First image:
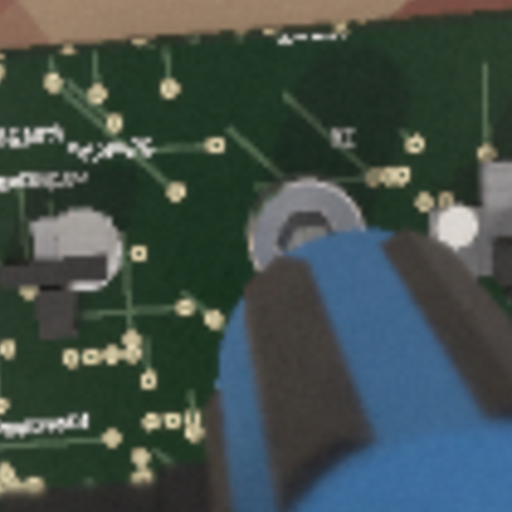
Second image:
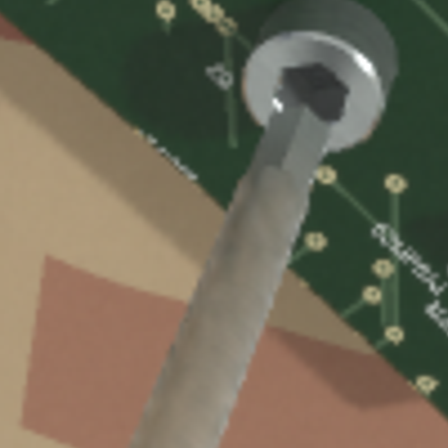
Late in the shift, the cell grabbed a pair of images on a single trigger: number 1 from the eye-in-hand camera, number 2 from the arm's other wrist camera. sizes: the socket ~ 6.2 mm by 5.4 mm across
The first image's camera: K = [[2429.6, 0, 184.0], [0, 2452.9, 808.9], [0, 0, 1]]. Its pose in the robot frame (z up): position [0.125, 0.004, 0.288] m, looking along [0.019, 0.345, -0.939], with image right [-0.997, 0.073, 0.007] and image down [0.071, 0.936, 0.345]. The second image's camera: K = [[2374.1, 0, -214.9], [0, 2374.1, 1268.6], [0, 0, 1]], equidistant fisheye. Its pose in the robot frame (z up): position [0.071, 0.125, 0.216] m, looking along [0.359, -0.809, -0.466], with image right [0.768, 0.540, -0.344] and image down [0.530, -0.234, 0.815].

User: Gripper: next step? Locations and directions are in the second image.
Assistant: It's lined up and straight, so guide it straight in.
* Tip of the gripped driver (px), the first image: [311, 252]
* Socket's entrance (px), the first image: [307, 241]
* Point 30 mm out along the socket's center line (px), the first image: [327, 287]
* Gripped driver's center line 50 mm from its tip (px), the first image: [347, 342]
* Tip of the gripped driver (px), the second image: [298, 131]
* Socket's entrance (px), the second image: [311, 95]
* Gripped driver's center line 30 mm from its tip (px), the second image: [213, 347]
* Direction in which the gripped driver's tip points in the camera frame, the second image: [0.34, -0.82, 0.47]
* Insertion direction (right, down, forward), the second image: [0.34, -0.82, 0.47]
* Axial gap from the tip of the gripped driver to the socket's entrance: 6.1 mm
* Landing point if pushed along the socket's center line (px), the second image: [313, 94]
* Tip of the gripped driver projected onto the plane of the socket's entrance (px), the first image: [307, 243]
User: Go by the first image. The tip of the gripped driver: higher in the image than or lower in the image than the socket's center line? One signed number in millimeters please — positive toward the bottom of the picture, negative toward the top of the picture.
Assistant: +0.2
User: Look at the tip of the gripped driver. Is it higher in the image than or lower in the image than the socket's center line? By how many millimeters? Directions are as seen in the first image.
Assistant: Lower, 0.2 mm
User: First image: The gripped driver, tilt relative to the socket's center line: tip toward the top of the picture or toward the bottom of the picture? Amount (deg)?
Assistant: 0°
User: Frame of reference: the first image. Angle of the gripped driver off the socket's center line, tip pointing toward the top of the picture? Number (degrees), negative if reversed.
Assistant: 0
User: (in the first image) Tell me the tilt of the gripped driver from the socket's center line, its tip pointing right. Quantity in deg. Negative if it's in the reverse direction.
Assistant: 0
